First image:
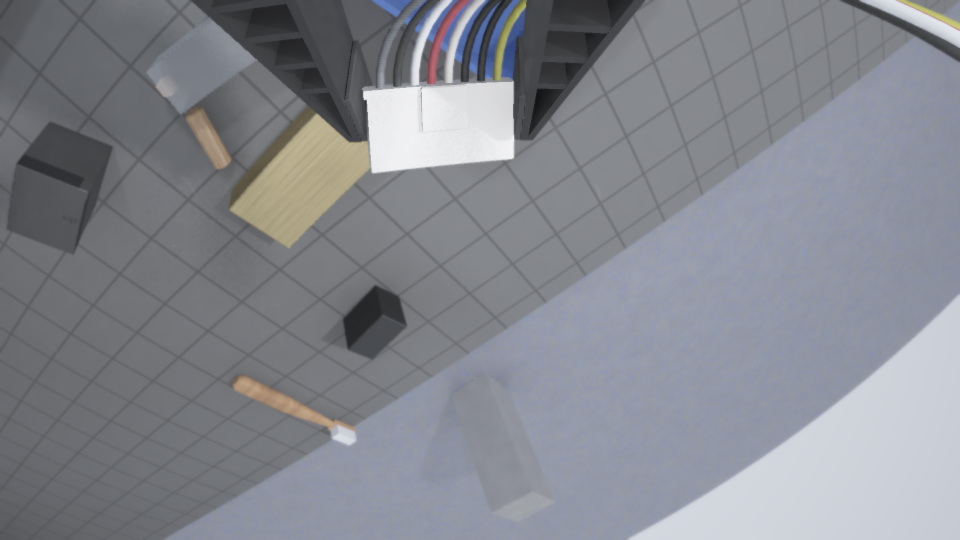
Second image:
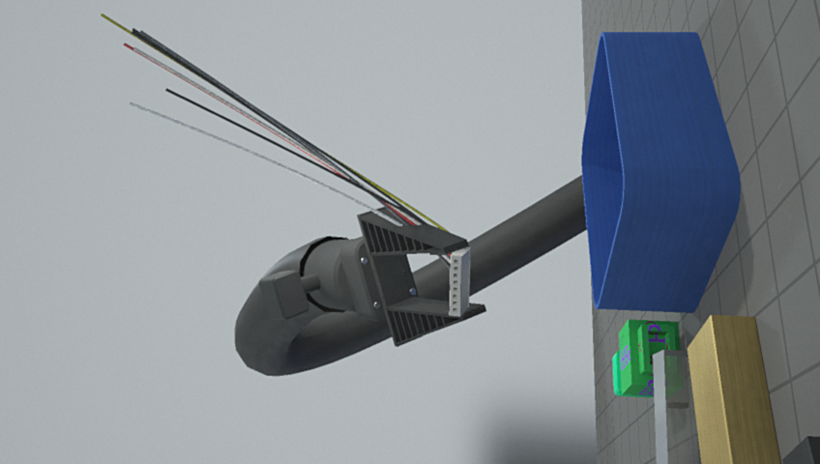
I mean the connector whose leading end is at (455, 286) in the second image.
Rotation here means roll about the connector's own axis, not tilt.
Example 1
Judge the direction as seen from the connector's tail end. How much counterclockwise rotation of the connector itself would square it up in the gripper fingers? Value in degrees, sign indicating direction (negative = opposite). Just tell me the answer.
-17.3
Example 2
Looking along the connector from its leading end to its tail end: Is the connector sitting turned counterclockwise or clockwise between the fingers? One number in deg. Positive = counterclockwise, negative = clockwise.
-17.3
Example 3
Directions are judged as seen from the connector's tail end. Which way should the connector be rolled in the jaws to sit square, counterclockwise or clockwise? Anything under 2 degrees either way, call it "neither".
clockwise
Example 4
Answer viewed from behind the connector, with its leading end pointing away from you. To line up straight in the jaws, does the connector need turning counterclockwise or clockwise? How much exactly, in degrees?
17.3 degrees clockwise
